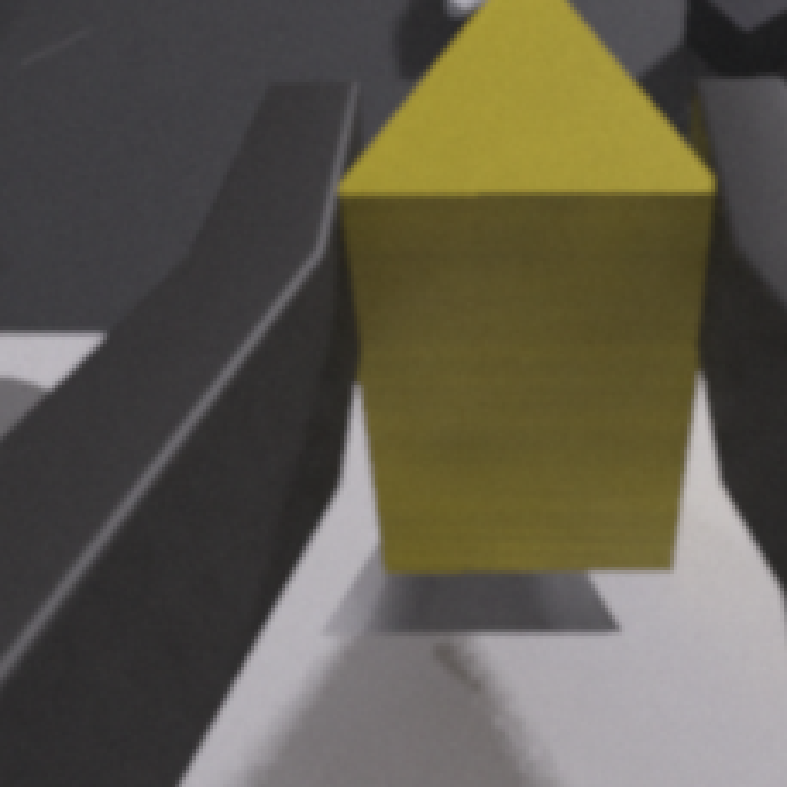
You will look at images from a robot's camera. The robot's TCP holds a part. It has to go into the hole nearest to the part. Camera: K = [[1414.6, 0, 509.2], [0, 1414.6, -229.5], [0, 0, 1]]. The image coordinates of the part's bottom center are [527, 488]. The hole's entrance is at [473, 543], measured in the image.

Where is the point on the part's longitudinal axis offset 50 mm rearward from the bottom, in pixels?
[527, 193]

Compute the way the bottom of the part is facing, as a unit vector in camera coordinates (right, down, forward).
[0.01, 0.80, 0.60]

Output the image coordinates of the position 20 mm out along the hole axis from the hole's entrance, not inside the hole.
[467, 445]

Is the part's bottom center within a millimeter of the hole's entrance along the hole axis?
no

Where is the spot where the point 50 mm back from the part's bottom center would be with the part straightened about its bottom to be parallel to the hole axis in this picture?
[522, 181]

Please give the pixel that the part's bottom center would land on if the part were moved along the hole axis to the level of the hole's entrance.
[528, 535]

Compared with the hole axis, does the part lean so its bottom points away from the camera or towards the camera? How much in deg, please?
away, 1 deg

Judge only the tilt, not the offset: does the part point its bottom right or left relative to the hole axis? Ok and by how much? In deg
0 deg

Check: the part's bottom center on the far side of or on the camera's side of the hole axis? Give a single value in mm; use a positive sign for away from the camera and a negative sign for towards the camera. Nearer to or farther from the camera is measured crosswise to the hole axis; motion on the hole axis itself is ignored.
1

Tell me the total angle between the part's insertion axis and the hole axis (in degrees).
1 deg
